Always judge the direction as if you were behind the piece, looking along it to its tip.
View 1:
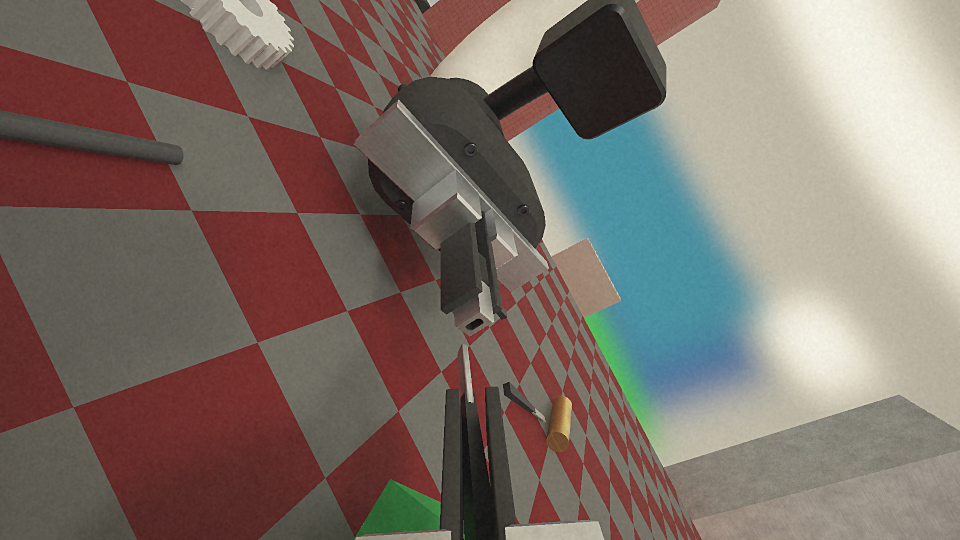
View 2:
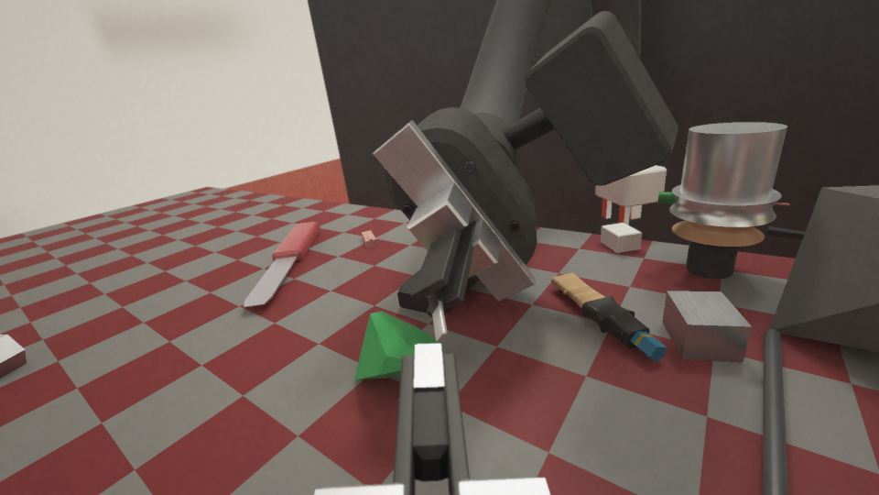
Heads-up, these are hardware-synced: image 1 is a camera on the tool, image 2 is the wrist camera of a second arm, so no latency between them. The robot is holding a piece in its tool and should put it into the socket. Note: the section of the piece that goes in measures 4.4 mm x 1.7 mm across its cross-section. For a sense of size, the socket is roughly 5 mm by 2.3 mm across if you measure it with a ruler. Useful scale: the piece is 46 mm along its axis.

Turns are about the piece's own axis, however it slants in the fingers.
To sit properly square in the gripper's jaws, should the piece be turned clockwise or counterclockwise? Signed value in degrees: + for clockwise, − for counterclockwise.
-20

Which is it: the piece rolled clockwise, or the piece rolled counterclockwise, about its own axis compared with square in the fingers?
clockwise
